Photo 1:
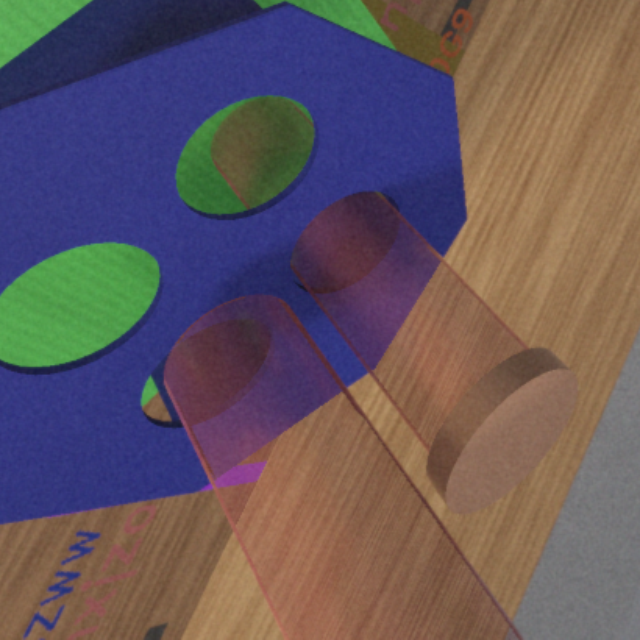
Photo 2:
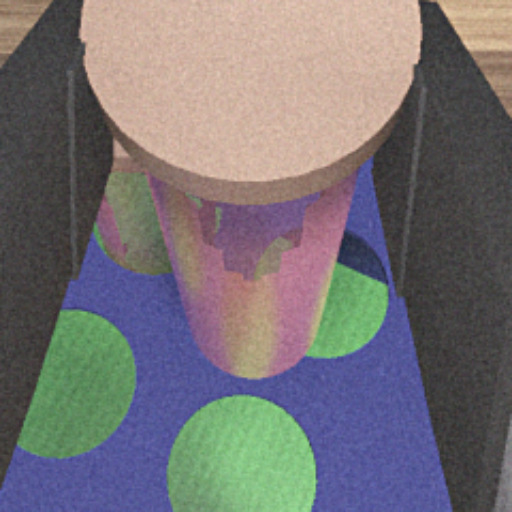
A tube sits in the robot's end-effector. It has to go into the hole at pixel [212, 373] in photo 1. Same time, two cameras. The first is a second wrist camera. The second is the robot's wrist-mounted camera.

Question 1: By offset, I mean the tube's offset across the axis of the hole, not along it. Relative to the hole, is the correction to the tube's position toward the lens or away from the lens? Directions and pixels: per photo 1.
Away from the lens
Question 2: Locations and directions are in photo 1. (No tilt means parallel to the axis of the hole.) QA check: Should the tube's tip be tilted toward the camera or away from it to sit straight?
The tip should be tilted 3.0° toward the camera.
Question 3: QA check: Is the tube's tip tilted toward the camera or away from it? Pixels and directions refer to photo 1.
The tip is tilted 3.0° away from the camera.
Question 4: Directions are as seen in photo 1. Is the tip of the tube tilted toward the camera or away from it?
away
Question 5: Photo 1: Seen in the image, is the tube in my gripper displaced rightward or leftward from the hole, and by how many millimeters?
Rightward, 6 mm
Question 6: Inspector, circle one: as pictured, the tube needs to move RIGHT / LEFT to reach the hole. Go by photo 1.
Left
